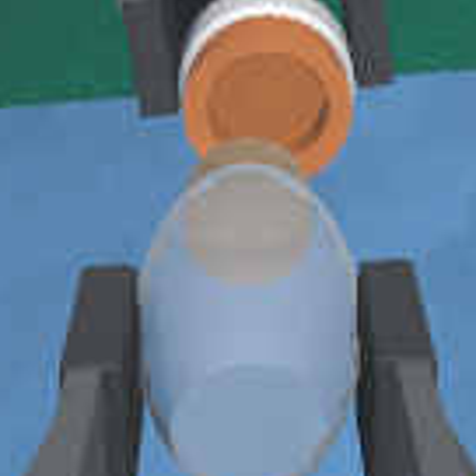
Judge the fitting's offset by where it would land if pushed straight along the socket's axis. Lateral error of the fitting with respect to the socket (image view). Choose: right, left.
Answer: Left

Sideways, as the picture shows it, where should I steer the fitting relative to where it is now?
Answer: Further right

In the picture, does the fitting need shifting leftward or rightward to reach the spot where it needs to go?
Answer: It needs shifting rightward.

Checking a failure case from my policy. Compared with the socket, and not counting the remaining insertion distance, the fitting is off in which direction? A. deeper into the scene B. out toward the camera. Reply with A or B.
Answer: A

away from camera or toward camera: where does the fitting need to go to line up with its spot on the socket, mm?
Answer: toward camera, 6.0 mm
